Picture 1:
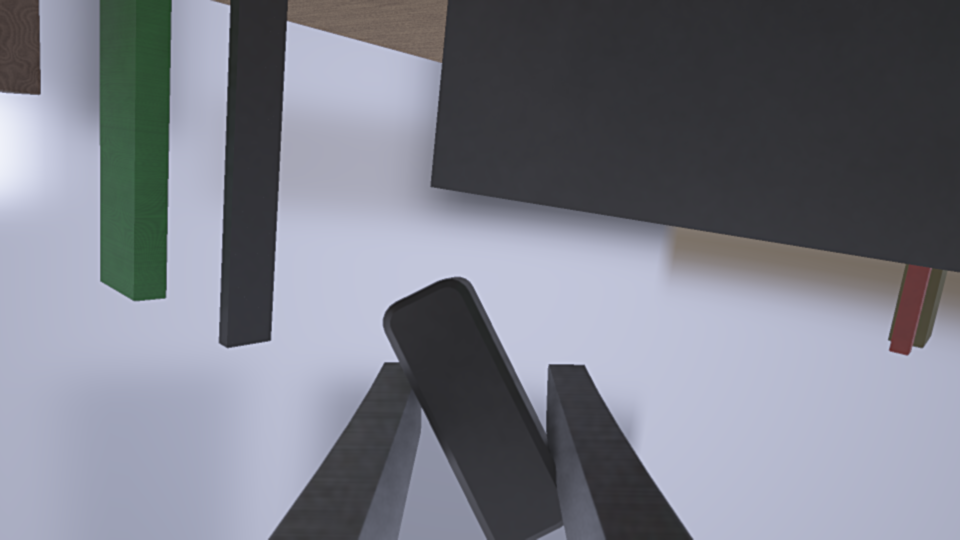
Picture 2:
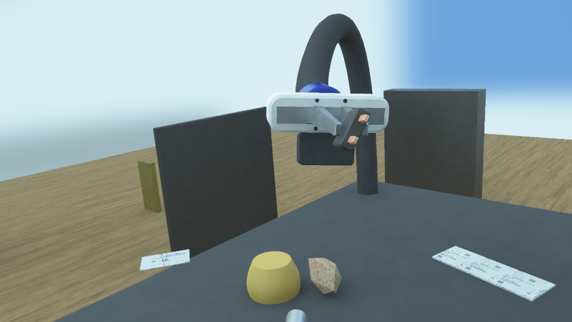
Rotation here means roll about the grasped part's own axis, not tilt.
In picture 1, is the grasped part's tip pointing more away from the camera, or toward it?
away
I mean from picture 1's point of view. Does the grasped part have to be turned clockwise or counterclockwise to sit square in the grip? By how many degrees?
clockwise, 27°
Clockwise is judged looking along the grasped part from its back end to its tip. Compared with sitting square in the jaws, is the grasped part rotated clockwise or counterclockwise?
counterclockwise
